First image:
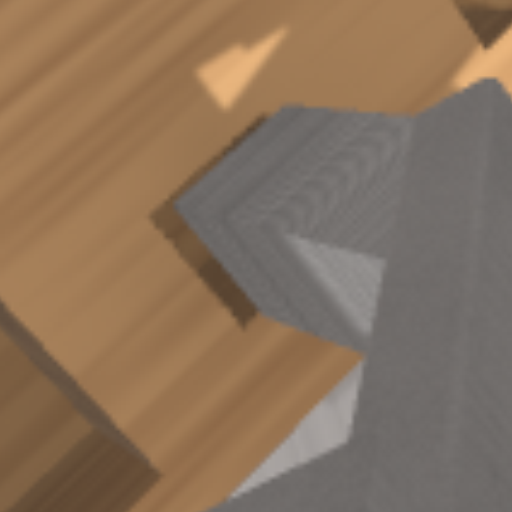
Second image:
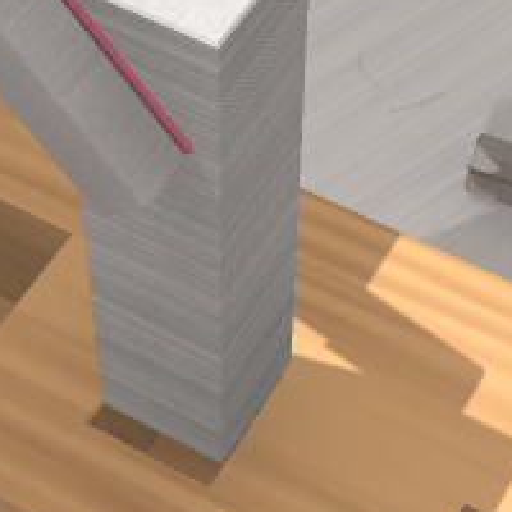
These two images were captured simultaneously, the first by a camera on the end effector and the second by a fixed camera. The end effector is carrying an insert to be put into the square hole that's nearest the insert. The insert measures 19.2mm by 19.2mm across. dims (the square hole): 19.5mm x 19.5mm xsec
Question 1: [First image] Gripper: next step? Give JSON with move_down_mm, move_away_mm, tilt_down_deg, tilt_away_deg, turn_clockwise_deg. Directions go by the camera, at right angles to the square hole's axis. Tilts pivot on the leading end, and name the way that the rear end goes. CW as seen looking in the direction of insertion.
{"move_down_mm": 1.9, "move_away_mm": -0.1, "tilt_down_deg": 0, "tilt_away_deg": 0, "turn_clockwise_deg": 0}

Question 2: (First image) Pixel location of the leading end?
(273, 210)

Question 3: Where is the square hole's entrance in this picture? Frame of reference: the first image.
(255, 221)

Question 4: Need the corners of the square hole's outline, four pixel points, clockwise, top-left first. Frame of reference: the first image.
(152, 216), (264, 115), (350, 226), (245, 326)

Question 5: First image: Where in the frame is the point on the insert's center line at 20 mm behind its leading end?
(342, 226)

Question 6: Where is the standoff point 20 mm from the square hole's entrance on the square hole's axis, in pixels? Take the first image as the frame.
(321, 238)

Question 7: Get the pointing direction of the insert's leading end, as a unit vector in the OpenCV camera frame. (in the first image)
[-0.57, -0.07, 0.82]

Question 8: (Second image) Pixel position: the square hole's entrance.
(184, 399)

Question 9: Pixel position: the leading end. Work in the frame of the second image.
(197, 382)

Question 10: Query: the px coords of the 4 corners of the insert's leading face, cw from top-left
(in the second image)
(174, 304), (291, 361), (221, 465), (101, 403)

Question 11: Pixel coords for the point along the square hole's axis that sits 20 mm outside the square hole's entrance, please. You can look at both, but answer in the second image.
(181, 319)

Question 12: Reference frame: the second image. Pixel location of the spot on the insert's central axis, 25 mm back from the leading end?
(194, 277)

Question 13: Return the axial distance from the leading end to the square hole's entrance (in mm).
4.4

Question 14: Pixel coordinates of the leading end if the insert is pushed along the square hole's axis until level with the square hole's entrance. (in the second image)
(197, 399)

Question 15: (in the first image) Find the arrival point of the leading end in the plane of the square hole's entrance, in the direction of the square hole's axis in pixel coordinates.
(259, 207)

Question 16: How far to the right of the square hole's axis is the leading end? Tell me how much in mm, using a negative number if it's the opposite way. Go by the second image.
1.9

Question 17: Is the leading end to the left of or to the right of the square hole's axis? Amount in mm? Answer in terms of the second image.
1.9 mm right
